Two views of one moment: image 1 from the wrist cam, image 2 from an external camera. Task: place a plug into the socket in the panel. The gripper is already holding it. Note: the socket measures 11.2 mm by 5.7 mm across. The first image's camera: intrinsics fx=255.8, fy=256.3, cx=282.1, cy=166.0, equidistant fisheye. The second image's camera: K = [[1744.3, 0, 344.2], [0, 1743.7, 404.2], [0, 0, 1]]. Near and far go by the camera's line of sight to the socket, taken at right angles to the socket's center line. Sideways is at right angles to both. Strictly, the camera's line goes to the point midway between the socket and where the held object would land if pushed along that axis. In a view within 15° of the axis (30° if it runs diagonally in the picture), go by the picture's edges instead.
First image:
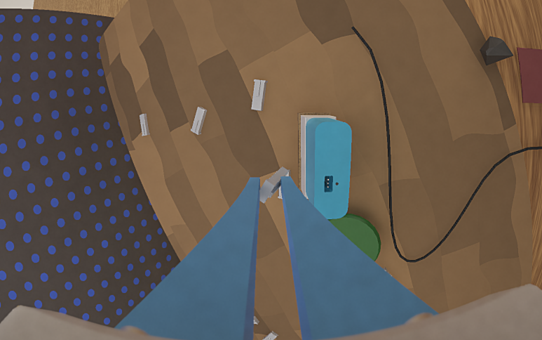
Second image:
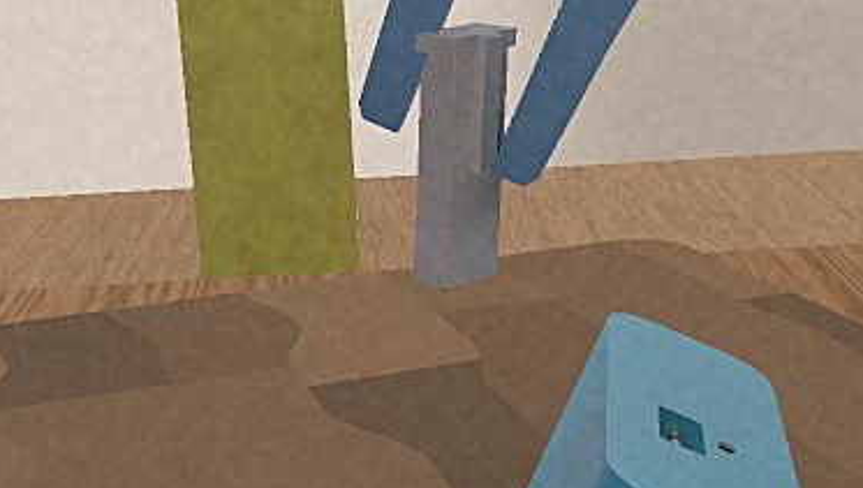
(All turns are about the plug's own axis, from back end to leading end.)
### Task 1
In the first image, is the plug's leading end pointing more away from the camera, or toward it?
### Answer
Away

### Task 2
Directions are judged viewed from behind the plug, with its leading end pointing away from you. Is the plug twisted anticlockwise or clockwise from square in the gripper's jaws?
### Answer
Clockwise

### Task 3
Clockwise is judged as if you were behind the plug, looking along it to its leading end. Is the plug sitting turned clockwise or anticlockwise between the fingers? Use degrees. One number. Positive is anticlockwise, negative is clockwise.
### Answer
-31

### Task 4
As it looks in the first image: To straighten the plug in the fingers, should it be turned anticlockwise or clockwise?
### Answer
Anticlockwise

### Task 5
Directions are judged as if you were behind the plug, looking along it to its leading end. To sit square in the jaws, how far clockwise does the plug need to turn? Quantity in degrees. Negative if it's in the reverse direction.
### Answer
-31
